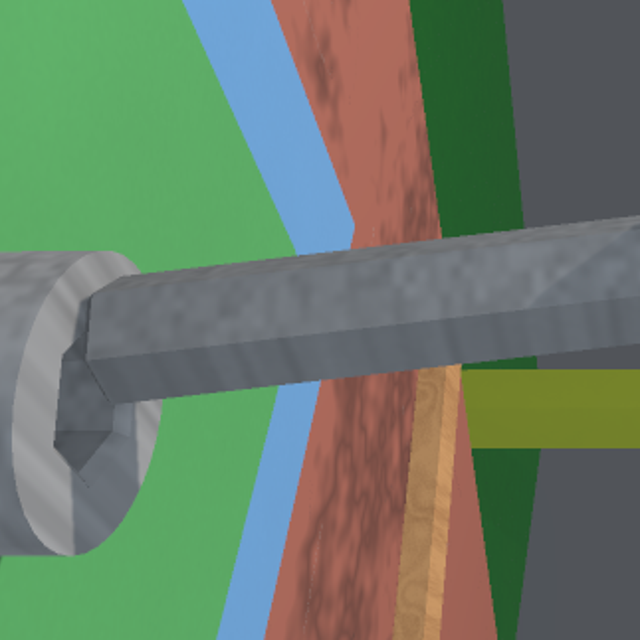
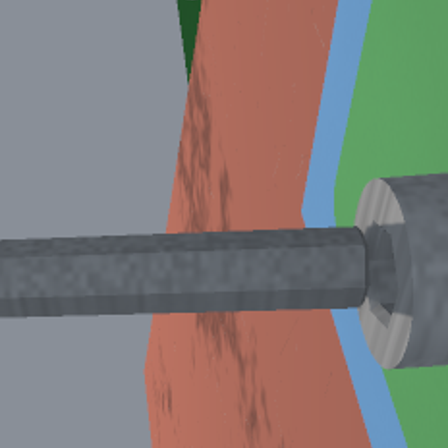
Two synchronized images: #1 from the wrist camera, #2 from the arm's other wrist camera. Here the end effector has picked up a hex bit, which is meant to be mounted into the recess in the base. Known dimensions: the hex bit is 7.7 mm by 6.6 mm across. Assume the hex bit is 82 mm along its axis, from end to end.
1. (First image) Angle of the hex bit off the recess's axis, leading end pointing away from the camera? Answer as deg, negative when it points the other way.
0
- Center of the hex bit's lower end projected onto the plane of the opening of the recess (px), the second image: [368, 266]
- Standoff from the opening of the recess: 0.5 mm
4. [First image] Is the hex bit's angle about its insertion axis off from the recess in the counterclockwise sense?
No.
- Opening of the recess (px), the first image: [97, 398]
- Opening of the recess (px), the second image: [380, 274]
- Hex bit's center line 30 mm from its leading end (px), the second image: [44, 277]
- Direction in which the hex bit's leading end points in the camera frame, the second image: [0.99, -0.03, -0.15]
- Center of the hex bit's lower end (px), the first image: [109, 339]
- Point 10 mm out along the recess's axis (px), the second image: [268, 282]
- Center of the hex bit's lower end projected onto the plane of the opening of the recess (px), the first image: [100, 339]
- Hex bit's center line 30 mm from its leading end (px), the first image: [614, 280]
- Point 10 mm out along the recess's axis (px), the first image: [266, 397]
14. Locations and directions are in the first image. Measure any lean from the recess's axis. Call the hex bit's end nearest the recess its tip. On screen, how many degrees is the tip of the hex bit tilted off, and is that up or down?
6°, down
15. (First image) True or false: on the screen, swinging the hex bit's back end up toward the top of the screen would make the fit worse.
True
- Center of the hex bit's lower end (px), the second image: [363, 267]
